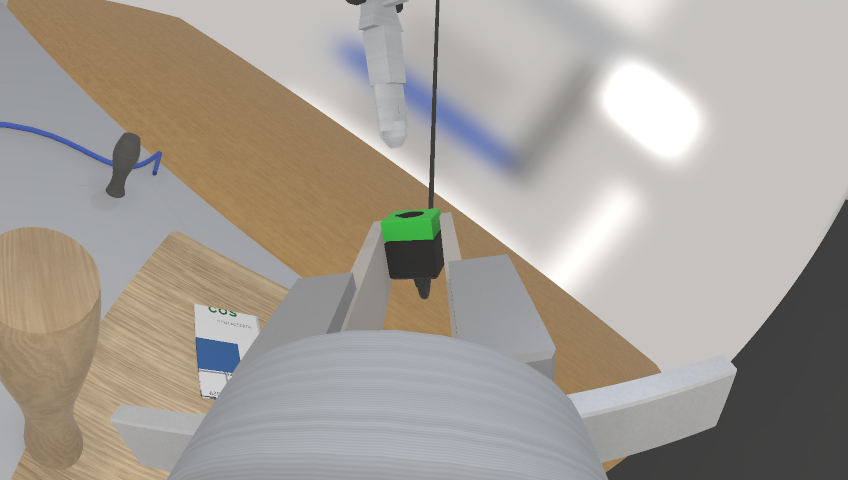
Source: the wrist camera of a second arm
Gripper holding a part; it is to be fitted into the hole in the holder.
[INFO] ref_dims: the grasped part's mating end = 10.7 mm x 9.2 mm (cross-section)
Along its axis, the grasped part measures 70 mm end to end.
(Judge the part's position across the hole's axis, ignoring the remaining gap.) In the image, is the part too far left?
Yes
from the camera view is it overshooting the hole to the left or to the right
to the left
